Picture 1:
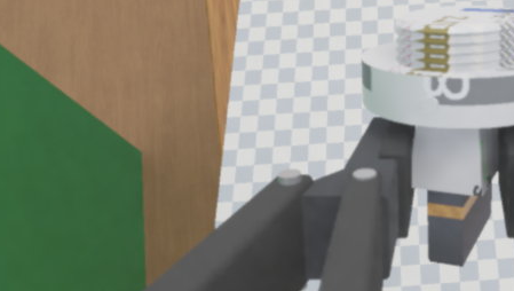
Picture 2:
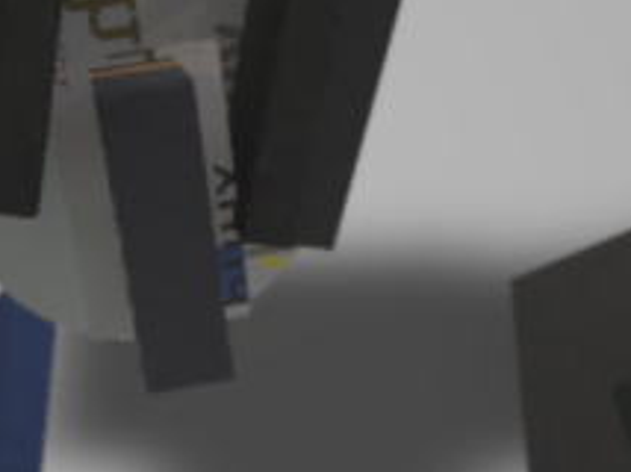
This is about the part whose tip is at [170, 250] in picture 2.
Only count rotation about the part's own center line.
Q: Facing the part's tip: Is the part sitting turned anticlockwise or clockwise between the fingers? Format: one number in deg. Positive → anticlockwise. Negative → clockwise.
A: 17
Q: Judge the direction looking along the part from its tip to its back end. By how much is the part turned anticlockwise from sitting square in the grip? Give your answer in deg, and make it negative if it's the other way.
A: 17
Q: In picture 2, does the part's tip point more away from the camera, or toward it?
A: Toward
